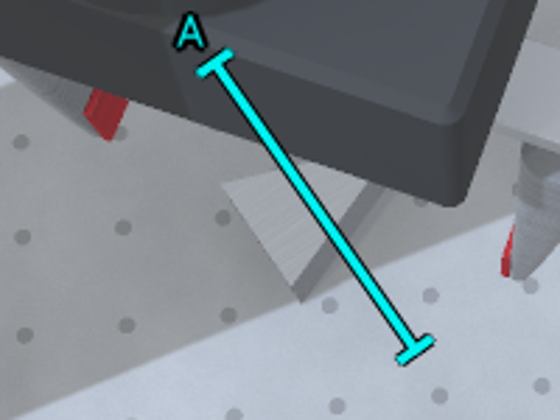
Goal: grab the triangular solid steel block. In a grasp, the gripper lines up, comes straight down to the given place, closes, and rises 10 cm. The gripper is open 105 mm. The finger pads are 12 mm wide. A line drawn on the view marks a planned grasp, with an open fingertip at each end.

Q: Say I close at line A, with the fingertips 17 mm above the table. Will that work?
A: Yes.
